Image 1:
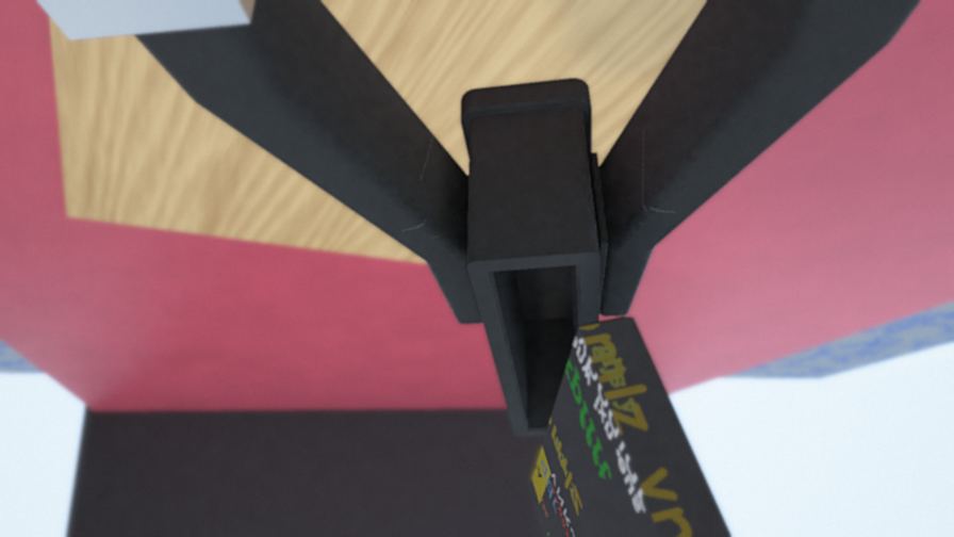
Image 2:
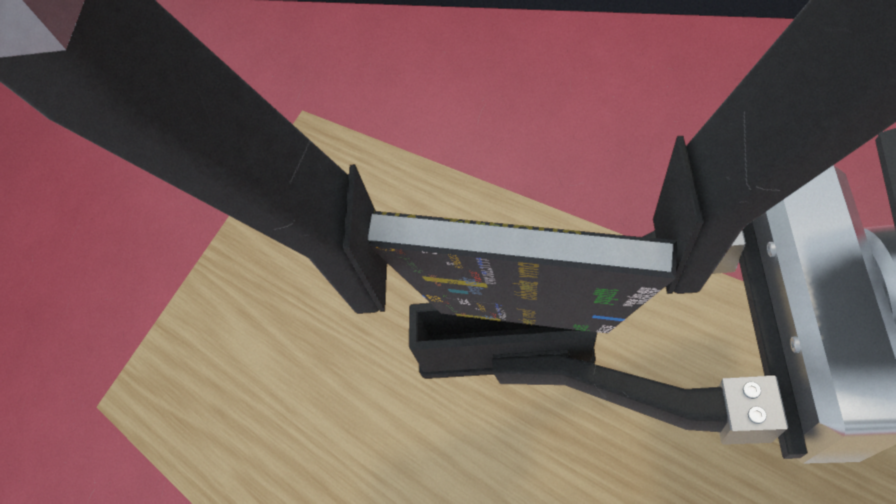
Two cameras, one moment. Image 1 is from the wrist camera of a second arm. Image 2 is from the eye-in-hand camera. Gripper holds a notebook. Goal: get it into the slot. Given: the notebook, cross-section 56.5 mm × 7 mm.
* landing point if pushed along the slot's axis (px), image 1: [562, 342]
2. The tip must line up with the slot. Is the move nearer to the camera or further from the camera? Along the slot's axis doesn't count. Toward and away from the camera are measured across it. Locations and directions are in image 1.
further
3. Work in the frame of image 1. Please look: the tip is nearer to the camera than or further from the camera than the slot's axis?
nearer
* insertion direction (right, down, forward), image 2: [0.13, 0.46, 0.88]
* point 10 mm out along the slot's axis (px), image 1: [550, 421]
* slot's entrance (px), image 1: [547, 366]
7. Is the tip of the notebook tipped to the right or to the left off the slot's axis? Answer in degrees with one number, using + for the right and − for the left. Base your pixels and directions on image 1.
-14
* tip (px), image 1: [568, 415]
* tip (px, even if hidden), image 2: [524, 313]
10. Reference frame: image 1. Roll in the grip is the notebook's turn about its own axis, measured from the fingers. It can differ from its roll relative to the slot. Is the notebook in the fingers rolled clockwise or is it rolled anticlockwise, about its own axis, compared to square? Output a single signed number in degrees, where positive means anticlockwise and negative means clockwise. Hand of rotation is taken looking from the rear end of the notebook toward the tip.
-10
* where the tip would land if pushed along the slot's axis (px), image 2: [525, 326]
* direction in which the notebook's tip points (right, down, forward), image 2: [0.12, 0.22, 0.97]
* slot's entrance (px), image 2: [500, 320]
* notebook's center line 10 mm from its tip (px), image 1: [589, 478]
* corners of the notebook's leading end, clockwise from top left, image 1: [582, 322], [623, 314], [559, 475], [531, 482]
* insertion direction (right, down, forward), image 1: [0.00, -0.83, 0.56]
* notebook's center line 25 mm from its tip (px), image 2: [523, 302]
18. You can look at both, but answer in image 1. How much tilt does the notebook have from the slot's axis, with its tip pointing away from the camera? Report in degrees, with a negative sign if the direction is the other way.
0
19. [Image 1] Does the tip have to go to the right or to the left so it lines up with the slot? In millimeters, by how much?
2.9 mm left
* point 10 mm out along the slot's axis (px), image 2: [498, 309]
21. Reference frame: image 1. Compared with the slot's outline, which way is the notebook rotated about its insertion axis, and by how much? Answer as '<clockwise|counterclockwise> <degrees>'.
clockwise 11
